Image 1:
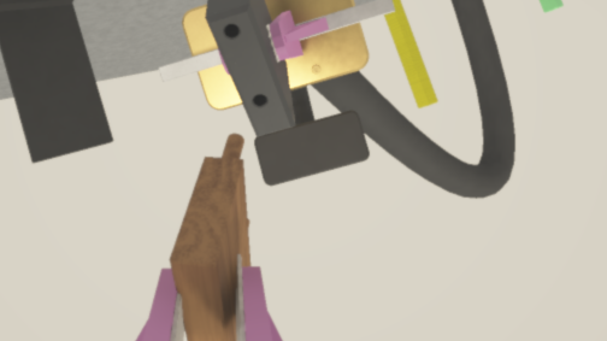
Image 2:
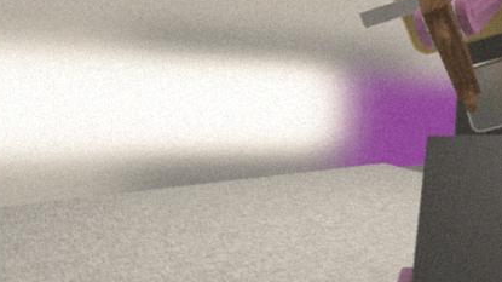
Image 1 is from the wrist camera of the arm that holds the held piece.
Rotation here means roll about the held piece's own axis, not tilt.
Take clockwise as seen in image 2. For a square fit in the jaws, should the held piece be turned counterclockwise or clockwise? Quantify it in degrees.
Counterclockwise, 5°

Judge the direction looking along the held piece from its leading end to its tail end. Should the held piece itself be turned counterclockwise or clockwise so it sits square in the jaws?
Counterclockwise

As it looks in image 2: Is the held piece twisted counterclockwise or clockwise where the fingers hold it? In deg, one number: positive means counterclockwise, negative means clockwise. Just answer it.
-5

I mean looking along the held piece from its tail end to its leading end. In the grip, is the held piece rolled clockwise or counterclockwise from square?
Counterclockwise

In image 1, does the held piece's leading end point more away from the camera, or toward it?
Away
